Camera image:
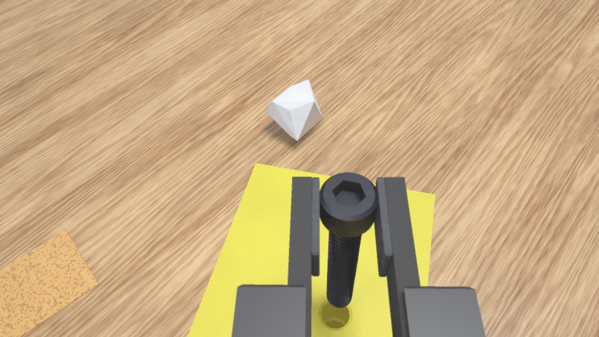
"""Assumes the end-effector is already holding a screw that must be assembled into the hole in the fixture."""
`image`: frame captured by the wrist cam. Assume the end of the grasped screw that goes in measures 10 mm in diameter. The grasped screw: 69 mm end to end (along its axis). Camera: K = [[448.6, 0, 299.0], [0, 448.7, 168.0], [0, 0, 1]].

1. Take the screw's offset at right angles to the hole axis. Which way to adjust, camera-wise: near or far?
Near.
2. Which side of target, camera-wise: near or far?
Far.
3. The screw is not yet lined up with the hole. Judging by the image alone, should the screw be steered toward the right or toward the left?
Toward the left
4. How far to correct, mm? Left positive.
1 mm
